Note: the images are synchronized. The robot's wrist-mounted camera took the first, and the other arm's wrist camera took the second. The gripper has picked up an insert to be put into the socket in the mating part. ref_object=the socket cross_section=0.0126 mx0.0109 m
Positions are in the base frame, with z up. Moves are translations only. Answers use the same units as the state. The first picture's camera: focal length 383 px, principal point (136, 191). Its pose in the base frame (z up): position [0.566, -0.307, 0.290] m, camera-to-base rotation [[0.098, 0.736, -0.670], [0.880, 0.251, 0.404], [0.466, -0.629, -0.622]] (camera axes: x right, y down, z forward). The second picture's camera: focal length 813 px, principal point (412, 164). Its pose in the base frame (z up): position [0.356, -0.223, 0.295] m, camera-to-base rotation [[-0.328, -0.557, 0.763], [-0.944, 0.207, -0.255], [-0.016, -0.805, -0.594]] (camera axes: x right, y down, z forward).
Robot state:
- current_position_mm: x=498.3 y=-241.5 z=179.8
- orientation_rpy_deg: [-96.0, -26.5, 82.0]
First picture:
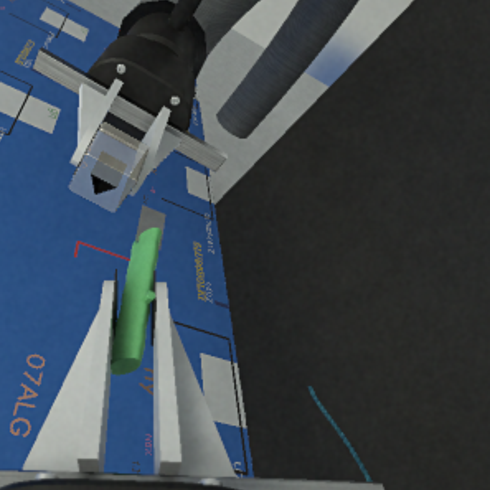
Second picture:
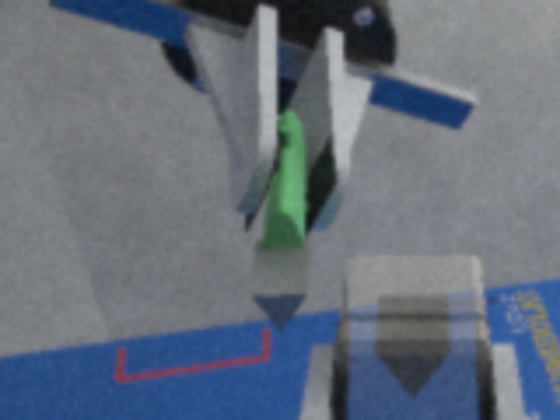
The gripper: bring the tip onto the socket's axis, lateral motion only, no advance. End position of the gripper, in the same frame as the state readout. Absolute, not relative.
x=490.2 y=-264.6 z=179.3
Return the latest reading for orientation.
[-96.0, -26.5, 82.0]
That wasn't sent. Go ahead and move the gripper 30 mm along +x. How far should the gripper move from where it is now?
x=30.0 y=0.0 z=0.0
